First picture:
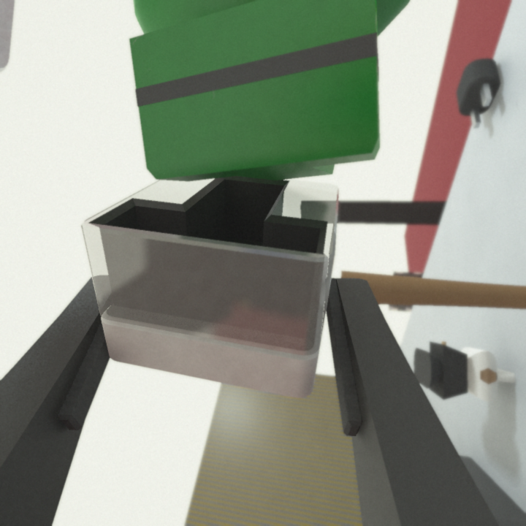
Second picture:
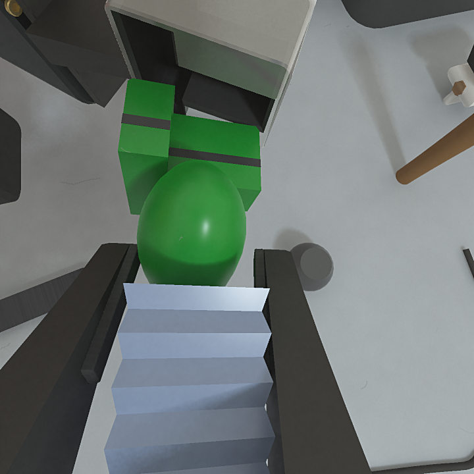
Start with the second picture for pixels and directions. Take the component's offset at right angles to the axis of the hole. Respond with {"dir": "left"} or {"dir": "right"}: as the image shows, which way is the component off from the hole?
{"dir": "right"}
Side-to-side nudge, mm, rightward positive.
-1.7 mm
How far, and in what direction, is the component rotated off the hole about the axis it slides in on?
7 degrees clockwise
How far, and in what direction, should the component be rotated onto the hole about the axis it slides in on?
7 degrees counterclockwise
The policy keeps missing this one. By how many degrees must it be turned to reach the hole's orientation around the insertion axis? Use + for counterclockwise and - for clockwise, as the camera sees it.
7°
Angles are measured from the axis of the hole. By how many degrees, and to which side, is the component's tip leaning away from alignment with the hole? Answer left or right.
14 degrees, left
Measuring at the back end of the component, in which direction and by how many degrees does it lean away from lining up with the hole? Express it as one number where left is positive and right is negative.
-14°
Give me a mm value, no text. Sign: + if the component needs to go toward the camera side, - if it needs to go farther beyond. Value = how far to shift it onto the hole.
7.7
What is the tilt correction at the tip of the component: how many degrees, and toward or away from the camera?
15° toward the camera
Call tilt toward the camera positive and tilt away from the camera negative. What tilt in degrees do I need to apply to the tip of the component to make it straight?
+15°
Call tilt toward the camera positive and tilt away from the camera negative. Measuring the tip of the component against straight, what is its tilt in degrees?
-15°
